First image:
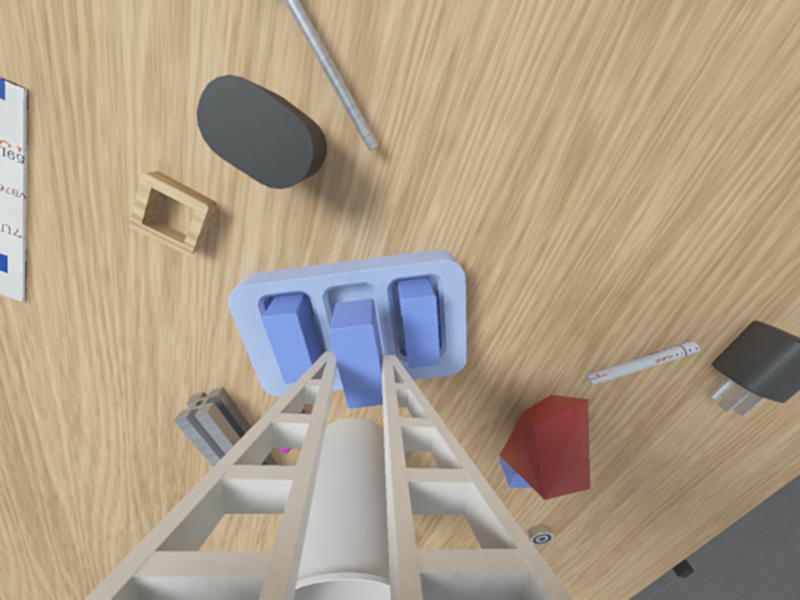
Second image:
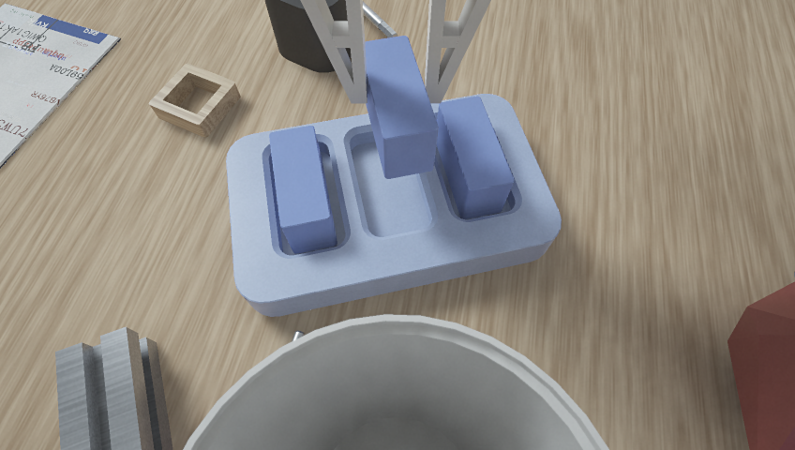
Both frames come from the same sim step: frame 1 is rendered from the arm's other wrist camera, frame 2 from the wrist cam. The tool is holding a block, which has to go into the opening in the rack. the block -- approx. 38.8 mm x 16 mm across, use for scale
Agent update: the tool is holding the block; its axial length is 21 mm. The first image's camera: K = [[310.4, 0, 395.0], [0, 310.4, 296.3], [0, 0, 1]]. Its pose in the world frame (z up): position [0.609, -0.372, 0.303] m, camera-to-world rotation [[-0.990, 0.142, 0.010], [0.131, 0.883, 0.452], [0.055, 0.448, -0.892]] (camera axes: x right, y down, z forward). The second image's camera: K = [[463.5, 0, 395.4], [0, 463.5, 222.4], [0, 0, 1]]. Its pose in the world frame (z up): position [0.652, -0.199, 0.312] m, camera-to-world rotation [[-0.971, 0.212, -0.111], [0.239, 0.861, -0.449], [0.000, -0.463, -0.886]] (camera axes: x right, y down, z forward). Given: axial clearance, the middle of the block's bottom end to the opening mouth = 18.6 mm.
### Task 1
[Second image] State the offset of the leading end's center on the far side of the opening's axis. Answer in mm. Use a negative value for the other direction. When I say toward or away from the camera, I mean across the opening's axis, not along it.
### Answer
6.7
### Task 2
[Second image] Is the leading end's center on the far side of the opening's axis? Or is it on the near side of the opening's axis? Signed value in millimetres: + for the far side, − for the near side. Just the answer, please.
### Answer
6.7
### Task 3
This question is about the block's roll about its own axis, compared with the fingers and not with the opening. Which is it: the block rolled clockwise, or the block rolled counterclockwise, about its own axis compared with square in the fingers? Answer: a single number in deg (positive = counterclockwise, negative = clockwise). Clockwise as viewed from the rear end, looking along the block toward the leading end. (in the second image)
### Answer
13
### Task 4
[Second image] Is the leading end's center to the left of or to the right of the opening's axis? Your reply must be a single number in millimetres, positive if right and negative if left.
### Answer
2.8
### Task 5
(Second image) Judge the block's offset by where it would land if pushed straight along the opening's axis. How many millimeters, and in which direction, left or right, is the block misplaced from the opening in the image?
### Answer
2.8 mm, right
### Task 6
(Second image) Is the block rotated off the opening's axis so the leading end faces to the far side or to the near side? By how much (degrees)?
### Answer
0°
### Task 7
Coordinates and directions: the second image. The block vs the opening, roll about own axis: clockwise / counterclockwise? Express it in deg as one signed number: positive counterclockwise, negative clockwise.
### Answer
0
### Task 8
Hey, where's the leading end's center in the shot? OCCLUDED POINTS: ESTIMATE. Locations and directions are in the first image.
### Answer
(362, 339)
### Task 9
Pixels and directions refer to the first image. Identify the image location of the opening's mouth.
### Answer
(357, 328)
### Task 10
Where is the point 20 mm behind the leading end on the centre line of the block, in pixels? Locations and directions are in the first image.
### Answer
(359, 369)
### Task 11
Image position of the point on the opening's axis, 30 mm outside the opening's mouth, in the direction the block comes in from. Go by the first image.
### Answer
(353, 367)
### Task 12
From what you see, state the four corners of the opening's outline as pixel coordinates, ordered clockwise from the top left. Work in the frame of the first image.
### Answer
(324, 290), (373, 284), (385, 361), (343, 367)
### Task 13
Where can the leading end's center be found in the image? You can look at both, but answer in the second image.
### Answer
(396, 128)
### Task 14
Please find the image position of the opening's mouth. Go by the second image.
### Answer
(388, 175)
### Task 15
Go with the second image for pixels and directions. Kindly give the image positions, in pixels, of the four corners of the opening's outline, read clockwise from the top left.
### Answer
(346, 132), (404, 122), (435, 223), (370, 237)
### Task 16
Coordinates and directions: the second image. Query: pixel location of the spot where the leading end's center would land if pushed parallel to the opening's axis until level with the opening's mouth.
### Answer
(396, 160)
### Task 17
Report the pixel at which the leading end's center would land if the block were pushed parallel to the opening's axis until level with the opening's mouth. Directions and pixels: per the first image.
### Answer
(363, 317)
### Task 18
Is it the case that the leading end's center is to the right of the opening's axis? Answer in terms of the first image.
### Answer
Yes
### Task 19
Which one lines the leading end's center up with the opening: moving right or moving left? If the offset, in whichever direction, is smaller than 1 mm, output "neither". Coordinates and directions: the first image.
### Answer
Left
